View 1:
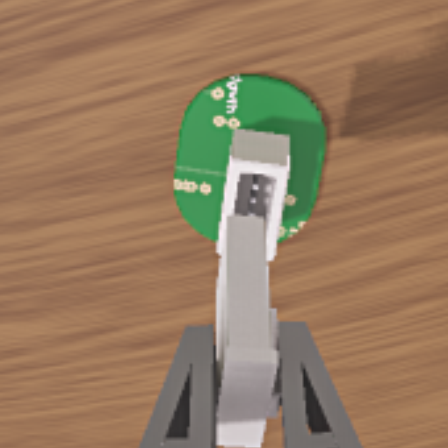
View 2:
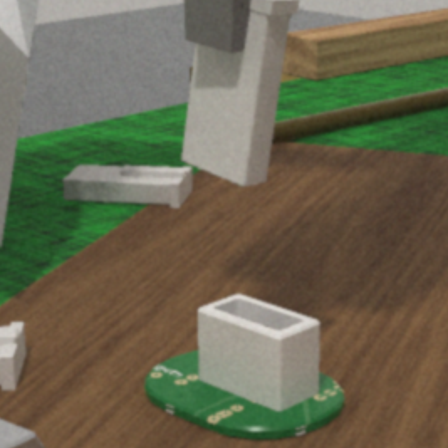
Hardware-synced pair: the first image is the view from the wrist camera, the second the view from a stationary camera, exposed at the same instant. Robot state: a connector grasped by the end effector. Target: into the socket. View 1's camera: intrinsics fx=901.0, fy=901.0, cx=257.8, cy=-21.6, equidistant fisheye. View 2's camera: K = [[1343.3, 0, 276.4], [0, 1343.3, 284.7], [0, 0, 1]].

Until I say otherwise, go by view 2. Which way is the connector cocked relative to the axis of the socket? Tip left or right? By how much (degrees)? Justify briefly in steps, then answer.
Tip at [223, 172]
10 mm back along its center line: [231, 105]
If it were straight, that would be at [222, 104]
The difference has a component of 9.5 px right
At about 7.0 px/mm, that's 9.5 / 7.0 = 1.4 mm
Its back end leans asin(1.4 / 10) = 8° that way, so its tip points left
Answer: left, 8°

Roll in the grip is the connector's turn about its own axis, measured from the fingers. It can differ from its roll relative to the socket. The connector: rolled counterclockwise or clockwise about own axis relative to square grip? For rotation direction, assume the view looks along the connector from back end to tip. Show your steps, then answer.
Across its tip, its midline runs from [192, 159] to [255, 185]
Square in the fingers, that would run from [187, 160] to [259, 184]
So it's rolled about 9° clockwise
Answer: clockwise

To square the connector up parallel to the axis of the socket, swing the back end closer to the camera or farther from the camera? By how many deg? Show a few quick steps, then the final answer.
If it were straight, the connector would be seen about 75° from end-on
It's seen about 73° from end-on
Its back end leans 75 - 73 = 2° closer to the camera, so its tip points farther from the camera
Answer: farther, 2°

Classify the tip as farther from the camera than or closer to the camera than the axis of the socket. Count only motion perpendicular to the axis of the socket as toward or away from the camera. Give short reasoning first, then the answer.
View 2: tip at [223, 172], socket at [258, 314]
View 1: tip at [240, 253], socket at [252, 212]
Let g be the gap along the axis, d the offset away from view 2's camera, and s the offset to the right in view 2
s ≈ -5.1 mm
In view 2 it looks 20.7 mm out along the axis: 0.93 g + 0.36 d = 20.7
In view 1 it looks -1.2 mm across the axis (right is positive): 0.77 d + 0.64 s = -1.2
Solving: g = 21.2 mm, d = 2.7 mm
Answer: farther

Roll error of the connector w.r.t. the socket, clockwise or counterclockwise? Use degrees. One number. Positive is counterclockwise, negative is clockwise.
1

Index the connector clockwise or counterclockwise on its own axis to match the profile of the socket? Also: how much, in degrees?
clockwise, 1°
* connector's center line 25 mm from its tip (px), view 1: [243, 394]
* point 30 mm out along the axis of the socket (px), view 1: [244, 328]
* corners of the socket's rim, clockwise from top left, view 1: [239, 171], [277, 176], [264, 252], [228, 247]
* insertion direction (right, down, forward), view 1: [0.03, -0.25, 0.97]
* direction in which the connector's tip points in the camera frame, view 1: [-0.03, -0.37, 0.93]
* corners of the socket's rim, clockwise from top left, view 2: [211, 307], [238, 297], [305, 320], [279, 331]
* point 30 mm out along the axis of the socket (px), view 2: [258, 116]
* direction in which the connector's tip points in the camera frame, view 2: [-0.14, 0.92, 0.36]
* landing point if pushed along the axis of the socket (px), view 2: [224, 307]
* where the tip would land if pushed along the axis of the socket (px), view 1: [246, 180]

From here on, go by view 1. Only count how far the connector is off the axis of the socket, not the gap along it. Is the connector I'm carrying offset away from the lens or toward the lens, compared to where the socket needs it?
It's offset toward the lens.
